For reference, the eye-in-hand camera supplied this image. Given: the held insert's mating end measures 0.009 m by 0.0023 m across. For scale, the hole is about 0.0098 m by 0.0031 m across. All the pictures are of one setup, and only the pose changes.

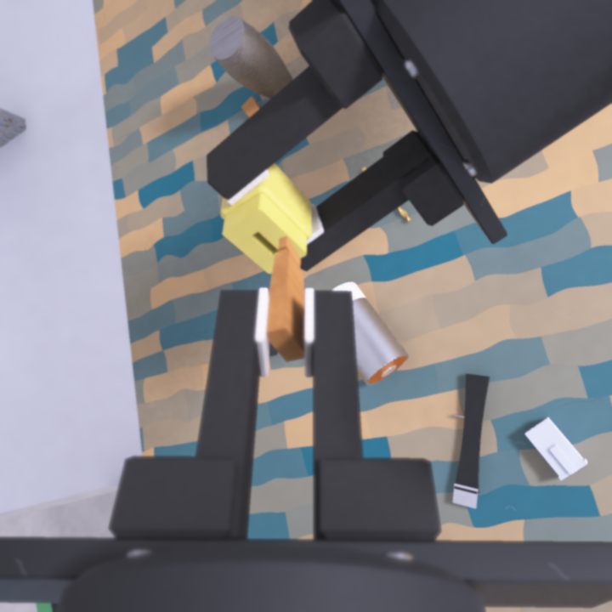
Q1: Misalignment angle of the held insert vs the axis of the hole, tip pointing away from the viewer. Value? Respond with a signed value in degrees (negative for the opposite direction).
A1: 0
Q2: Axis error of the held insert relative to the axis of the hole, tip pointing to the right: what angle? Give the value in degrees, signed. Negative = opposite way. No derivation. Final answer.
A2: 0
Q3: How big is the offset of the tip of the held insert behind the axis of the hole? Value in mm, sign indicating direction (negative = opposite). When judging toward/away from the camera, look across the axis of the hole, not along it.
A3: -9.7
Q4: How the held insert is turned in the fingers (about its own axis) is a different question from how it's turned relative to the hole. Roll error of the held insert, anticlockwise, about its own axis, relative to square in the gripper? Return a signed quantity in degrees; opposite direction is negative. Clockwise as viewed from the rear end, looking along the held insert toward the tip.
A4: 23
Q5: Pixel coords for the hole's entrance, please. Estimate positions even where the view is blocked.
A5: (265, 243)

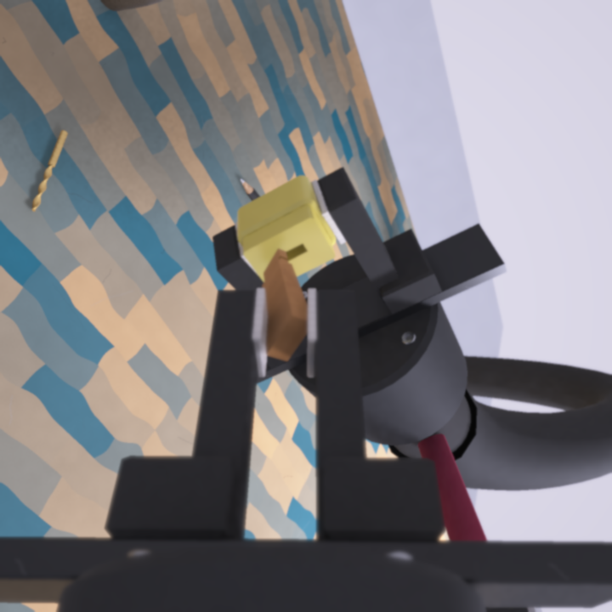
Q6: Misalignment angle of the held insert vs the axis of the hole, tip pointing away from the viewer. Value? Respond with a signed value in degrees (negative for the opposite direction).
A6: 1
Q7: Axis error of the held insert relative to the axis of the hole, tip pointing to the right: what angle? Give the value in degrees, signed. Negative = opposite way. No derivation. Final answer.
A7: -3
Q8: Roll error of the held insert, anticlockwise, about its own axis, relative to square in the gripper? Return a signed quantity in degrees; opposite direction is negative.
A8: -30
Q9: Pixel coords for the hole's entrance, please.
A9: (289, 255)

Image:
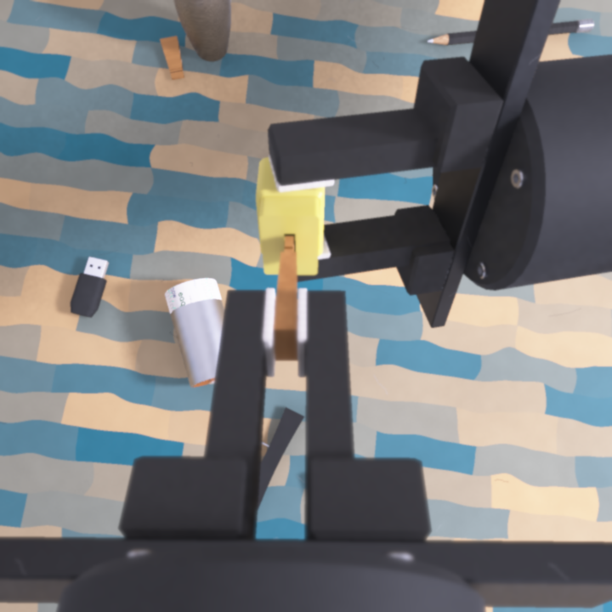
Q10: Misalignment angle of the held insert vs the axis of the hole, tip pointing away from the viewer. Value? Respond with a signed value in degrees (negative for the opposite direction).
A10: 0
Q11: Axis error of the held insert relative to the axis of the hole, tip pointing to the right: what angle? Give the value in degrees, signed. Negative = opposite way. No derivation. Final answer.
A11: 0
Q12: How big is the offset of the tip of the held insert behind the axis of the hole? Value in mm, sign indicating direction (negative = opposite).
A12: -0.1
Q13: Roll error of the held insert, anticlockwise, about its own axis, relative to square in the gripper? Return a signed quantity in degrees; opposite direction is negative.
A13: 0
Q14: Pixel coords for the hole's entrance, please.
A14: (290, 247)

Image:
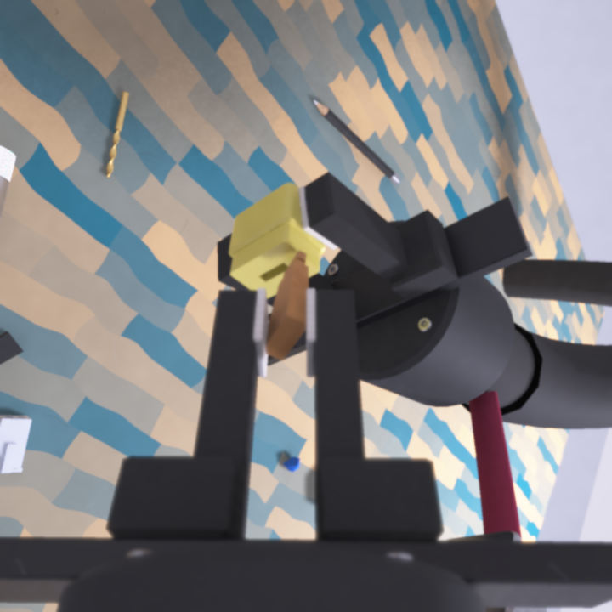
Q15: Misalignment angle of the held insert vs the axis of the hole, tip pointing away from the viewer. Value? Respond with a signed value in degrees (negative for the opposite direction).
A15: 15
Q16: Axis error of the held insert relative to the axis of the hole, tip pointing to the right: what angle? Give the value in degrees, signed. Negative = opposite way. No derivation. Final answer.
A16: 3
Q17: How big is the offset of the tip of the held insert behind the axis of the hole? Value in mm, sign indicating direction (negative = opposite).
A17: -6.1
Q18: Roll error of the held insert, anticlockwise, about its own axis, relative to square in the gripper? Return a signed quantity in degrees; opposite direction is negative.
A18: -29
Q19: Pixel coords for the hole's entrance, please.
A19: (274, 272)

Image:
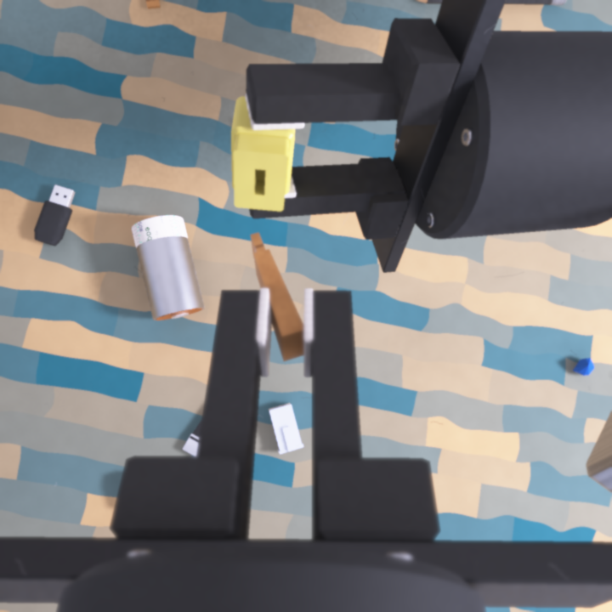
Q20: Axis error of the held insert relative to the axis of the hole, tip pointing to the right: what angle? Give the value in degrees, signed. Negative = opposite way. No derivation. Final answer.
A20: -20
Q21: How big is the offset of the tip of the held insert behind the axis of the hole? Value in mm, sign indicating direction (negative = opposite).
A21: -1.7
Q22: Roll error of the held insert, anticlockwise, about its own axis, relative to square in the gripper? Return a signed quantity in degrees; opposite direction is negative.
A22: 0
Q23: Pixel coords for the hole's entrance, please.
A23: (259, 182)

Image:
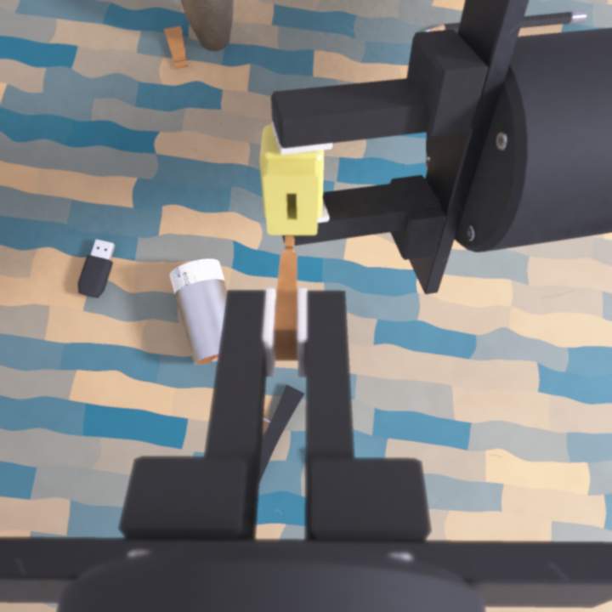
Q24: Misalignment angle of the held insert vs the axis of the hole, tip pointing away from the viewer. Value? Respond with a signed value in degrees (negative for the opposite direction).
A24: 0
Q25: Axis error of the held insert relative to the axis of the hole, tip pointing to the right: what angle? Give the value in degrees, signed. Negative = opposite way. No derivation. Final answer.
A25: 0
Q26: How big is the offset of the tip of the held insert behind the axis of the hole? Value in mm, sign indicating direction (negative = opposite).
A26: 0.0
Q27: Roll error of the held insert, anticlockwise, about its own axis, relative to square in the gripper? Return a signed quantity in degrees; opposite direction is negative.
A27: 0
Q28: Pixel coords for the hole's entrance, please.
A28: (291, 206)

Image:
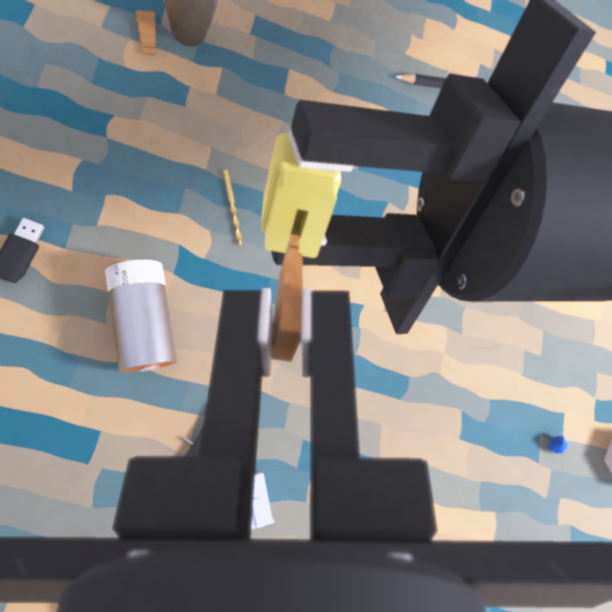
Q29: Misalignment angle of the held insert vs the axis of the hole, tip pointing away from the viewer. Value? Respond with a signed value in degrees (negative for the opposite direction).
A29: -4
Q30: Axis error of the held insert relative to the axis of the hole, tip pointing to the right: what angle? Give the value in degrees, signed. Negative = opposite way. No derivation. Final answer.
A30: 1
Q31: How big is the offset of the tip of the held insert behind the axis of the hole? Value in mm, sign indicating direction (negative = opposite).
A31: 3.8
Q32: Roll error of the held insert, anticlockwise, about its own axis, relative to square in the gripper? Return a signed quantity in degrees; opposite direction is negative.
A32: -14
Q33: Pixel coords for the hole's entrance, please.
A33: (298, 224)

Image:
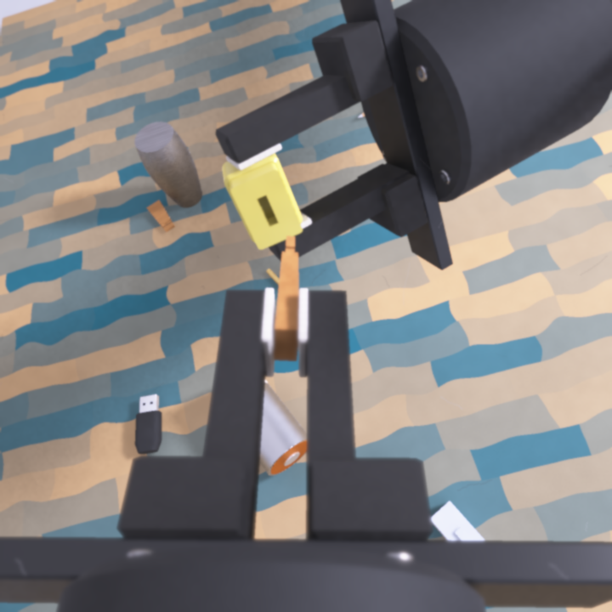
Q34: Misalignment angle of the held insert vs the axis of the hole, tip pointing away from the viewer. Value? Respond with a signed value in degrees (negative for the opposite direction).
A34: -16
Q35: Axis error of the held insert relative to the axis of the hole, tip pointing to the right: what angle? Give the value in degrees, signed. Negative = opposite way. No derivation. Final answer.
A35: 15
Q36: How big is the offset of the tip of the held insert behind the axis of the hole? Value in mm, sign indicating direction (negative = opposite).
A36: 2.7
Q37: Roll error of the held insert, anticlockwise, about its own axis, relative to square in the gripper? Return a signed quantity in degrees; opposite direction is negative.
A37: -4
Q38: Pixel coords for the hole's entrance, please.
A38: (267, 211)
